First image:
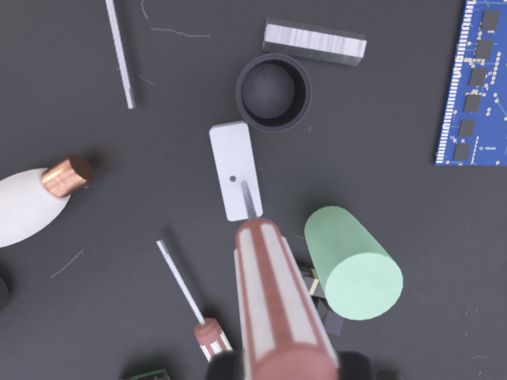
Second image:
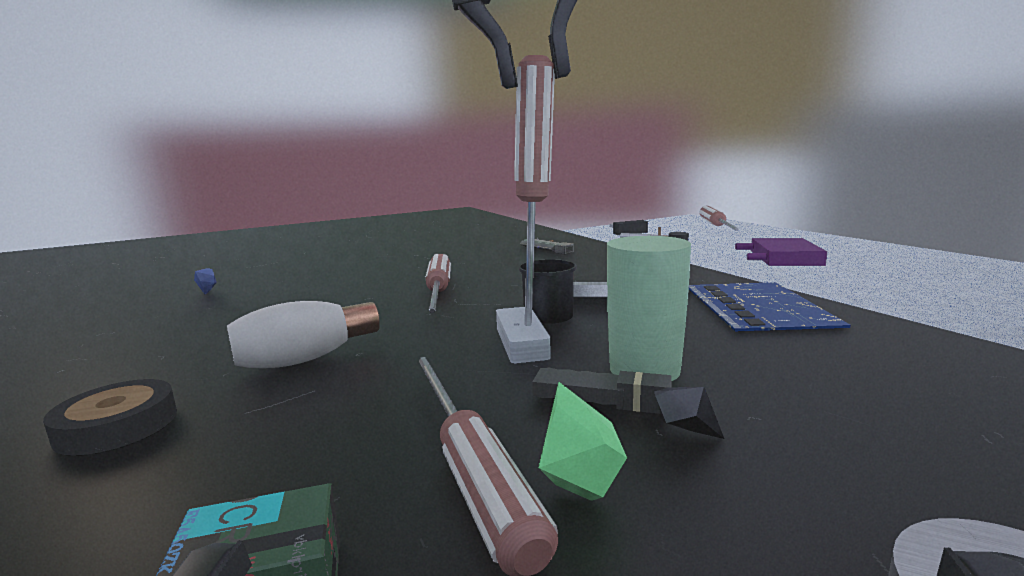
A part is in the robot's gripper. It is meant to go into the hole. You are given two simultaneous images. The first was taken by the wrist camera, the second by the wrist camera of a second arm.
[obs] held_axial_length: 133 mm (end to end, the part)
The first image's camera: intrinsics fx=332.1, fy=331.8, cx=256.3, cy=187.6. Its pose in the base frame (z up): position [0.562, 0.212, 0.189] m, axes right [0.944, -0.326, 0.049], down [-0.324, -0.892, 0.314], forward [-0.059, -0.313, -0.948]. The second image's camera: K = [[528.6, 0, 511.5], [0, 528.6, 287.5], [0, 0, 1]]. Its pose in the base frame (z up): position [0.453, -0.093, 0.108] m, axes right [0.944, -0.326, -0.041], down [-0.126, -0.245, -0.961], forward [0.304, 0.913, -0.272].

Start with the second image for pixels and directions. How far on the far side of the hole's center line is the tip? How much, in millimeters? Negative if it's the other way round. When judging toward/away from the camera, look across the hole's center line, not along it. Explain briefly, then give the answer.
The second image: tip at [528, 325], hole at [516, 324]
The first image: tip at [244, 183], hole at [232, 178]
Let g be the gap along the axis, d the offset away from the second image's camera, and s the offset to the right in the second image
s ≈ 6.2 mm
In the second image it looks -0.6 mm out along the axis: 0.94 g + 0.34 d = -0.6
In the first image it looks 2.0 mm out along the axis: 0.29 g - 0.95 d - 0.08 s = 2.0
Solving: g = 0.3 mm, d = -2.5 mm
Answer: -2.5
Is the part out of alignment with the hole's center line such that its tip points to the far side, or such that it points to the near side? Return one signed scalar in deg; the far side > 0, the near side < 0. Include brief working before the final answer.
If it were straight, the part would be seen about 70° from end-on
It's seen about 71° from end-on
Its tail end leans 71 - 70 = 1° to the far side, so its tip points to the near side
Answer: -1
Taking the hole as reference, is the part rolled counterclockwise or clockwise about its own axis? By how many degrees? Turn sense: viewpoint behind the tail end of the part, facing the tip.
Hard to tell from this view: probably between 22 degrees clockwise and 13 degrees counterclockwise. I'd look again from closer, or from another side.
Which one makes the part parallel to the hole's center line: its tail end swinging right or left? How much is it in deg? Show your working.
Tip at [528, 325]
50 mm back along its center line: [530, 232]
If it were straight, that would be at [524, 232]
The difference has a component of 6.0 px right
At about 1.96 px/mm, that's 6.0 / 1.96 = 3.1 mm
Its tail end leans asin(3.1 / 50) = 4° that way, so its tip points left
Answer: Left, 4 degrees
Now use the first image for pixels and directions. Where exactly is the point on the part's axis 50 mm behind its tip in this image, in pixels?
[252, 218]
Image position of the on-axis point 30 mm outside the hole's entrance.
[231, 197]
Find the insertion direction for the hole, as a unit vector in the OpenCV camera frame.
[-0.05, -0.31, 0.95]
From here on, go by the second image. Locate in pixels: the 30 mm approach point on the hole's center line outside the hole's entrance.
[514, 270]
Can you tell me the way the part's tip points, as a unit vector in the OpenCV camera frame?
[-0.02, 0.96, 0.26]
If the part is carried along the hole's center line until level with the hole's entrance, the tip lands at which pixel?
[528, 325]
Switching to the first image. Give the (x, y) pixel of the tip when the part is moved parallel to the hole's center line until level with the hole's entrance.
[244, 183]
